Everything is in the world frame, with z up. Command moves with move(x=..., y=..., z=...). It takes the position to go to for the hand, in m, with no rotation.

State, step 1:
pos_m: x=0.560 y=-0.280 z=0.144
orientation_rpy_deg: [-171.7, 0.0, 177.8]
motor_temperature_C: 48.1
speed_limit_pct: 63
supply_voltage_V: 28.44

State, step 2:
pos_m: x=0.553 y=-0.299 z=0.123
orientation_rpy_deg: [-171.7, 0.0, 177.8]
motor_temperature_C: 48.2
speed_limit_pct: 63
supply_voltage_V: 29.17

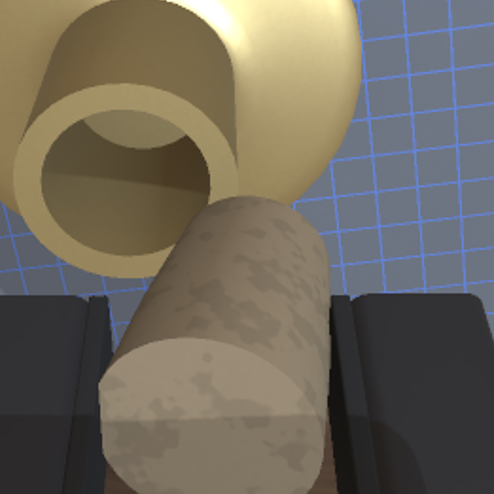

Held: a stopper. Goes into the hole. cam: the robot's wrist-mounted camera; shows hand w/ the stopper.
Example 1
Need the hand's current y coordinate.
-0.299
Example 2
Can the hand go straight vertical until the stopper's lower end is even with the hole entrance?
move(x=0.553, y=-0.299, z=0.114)
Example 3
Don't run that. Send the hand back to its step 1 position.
move(x=0.560, y=-0.280, z=0.144)
